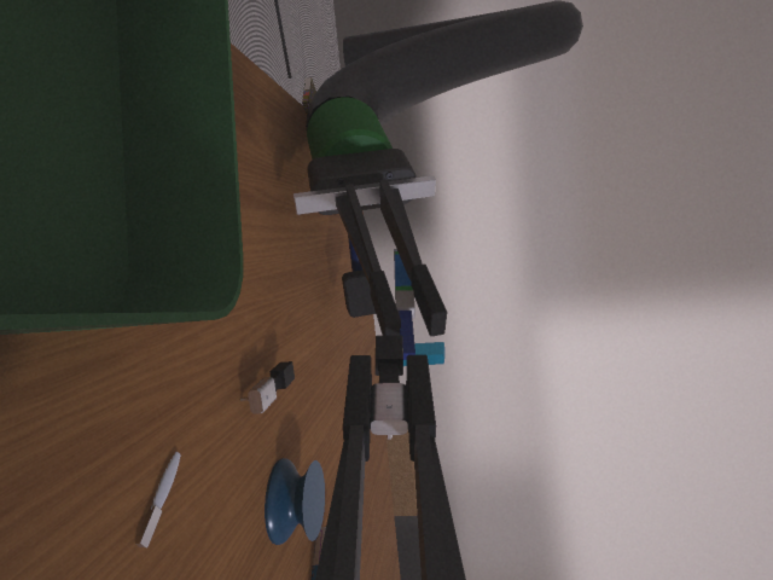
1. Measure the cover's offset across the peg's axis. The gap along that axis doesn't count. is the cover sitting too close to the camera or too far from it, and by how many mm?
too close to the camera, 9.2 mm
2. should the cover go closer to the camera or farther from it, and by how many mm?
farther from the camera, 9.2 mm
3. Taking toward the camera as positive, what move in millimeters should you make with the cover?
-9.2 mm
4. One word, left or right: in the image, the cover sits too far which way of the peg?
left
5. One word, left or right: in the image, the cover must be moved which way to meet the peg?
right
